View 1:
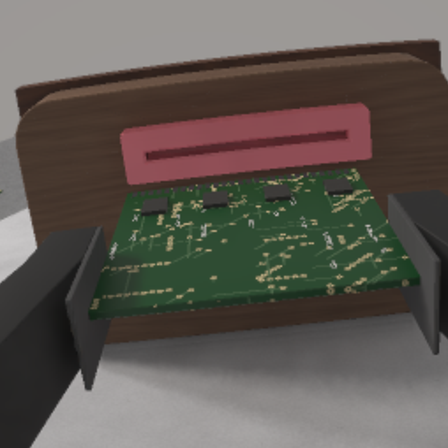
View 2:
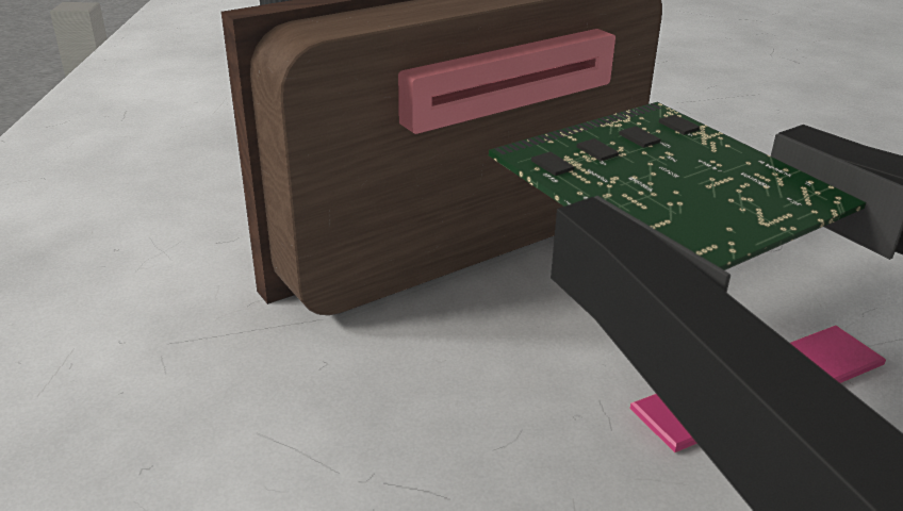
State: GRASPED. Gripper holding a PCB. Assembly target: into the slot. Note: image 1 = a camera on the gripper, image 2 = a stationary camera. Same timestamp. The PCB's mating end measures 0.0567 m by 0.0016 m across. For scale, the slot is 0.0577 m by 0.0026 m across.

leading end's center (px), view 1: (241, 182)
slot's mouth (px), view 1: (247, 145)
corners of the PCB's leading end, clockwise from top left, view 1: (131, 192), (352, 168), (352, 174), (132, 198)
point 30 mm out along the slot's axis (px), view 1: (252, 173)
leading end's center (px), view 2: (577, 126)
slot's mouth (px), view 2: (519, 81)
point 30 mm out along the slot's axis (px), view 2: (592, 118)
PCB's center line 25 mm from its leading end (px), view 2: (647, 166)
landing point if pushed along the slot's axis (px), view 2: (511, 92)
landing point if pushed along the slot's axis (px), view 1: (238, 155)

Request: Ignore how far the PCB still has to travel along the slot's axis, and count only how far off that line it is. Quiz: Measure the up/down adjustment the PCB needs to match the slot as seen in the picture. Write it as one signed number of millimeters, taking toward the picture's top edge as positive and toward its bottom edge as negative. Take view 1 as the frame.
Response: +3 mm

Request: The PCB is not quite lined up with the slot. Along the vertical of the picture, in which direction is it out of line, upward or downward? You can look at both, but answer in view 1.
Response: Downward

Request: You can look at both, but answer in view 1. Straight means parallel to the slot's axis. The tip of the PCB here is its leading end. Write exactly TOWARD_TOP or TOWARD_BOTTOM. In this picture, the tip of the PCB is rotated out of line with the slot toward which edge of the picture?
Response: TOWARD_TOP

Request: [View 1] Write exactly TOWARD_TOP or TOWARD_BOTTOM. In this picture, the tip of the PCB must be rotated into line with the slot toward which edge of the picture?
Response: TOWARD_BOTTOM

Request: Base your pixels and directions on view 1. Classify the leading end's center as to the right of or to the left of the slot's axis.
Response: left

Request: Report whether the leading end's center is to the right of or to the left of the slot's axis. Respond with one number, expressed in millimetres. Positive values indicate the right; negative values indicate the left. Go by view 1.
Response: -2

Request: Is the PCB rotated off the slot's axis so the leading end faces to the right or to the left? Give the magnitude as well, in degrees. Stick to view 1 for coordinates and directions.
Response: 0°
